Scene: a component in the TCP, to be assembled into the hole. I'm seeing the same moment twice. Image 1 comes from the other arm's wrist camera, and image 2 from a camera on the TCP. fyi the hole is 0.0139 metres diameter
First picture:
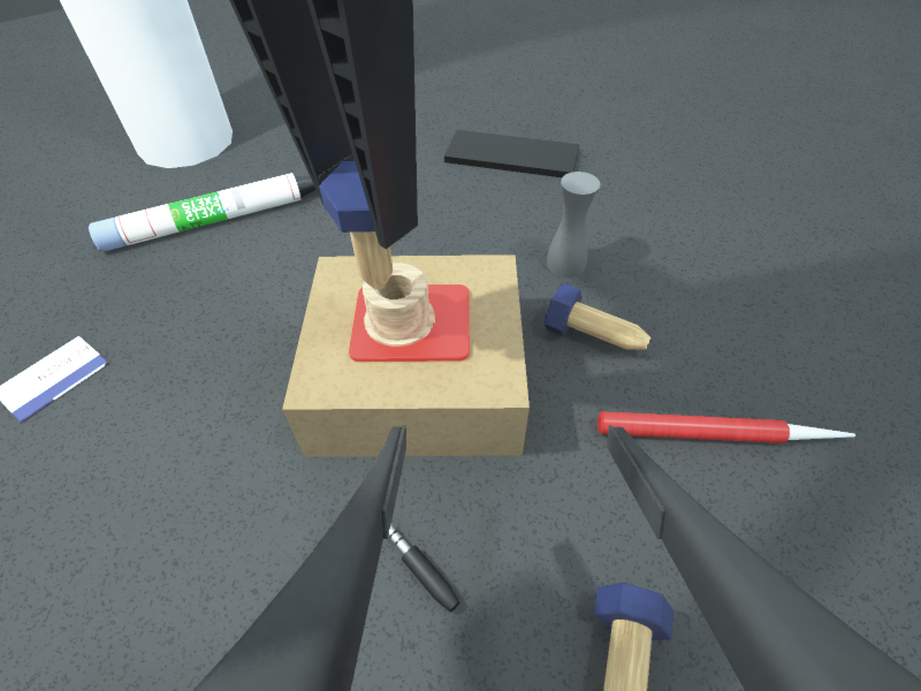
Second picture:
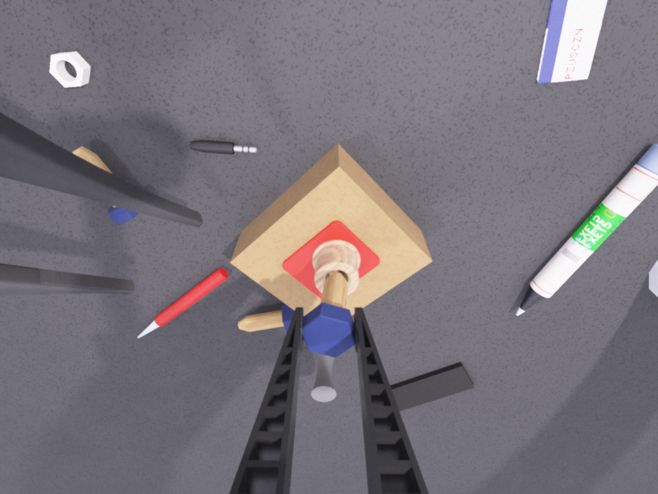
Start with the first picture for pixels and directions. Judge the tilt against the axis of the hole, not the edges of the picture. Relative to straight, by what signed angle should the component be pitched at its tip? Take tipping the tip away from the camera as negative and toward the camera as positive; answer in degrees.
+7°
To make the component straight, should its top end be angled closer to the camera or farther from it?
It should be angled farther from the camera.
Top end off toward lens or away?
toward
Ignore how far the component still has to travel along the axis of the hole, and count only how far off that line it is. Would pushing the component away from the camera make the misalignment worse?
No
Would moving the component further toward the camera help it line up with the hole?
No
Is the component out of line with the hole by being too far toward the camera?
Yes
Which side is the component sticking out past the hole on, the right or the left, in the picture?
left
